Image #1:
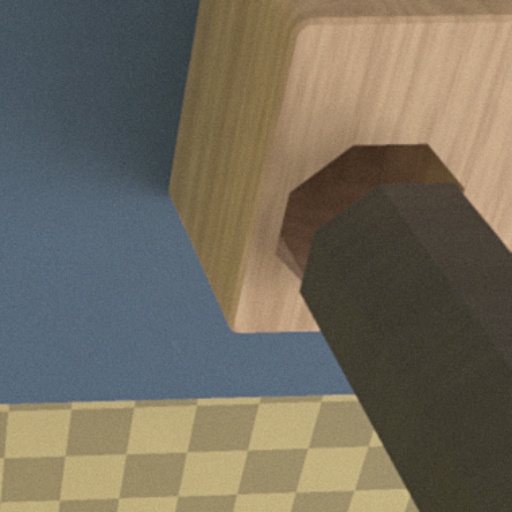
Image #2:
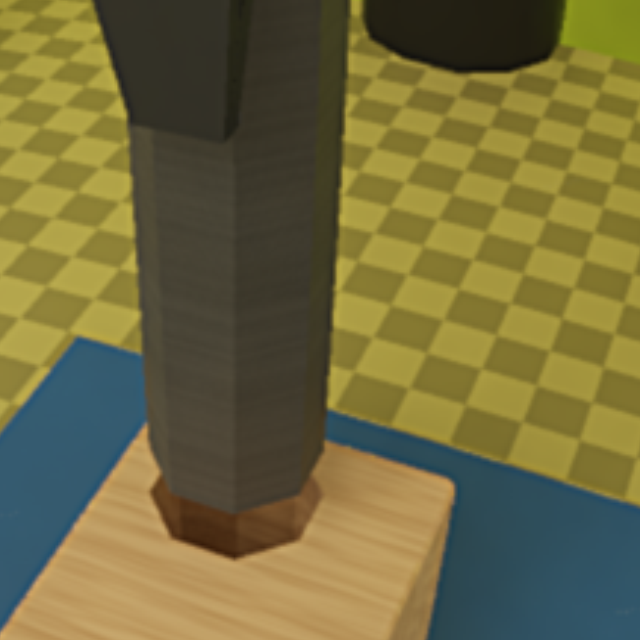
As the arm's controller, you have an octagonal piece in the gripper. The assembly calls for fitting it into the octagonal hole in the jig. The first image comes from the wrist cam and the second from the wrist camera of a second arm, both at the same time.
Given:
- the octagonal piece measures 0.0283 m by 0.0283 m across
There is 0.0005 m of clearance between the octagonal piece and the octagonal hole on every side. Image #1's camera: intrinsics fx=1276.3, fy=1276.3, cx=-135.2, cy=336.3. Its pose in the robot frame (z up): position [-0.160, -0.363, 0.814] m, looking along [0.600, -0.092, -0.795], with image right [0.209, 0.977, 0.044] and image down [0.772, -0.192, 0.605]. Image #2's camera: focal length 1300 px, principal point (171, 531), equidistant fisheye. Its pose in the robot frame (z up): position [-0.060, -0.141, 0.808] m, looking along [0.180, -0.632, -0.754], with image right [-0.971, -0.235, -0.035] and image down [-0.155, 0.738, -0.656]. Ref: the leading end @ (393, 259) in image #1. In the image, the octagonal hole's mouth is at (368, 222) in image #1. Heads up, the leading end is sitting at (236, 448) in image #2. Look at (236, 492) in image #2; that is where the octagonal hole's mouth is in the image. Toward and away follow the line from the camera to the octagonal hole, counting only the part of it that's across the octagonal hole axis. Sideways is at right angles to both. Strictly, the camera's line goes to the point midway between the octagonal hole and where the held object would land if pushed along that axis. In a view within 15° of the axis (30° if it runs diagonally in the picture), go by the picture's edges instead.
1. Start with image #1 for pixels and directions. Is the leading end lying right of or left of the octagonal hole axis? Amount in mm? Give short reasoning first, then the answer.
Leading end at (393, 259), octagonal hole at (368, 222)
Gap along the axis ≈ 11.3 mm
Pushed straight in, it lands at (368, 222)
Its miss has a component of 0.1 px left
Scale that way ≈ 6.39 px/mm
Offset = 0.1 / 6.39 = 0.0 mm
Answer: 0.0 mm
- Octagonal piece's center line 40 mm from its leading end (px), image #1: (504, 424)
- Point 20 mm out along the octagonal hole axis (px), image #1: (414, 291)
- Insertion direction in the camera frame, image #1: [-0.04, -0.61, 0.79]
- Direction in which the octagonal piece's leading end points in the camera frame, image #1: [-0.04, -0.61, 0.79]
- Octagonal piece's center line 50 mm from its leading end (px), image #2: (236, 212)
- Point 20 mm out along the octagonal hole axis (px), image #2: (236, 413)
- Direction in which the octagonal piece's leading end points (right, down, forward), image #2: [0.03, 0.66, 0.75]
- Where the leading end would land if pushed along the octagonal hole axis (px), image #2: (236, 492)
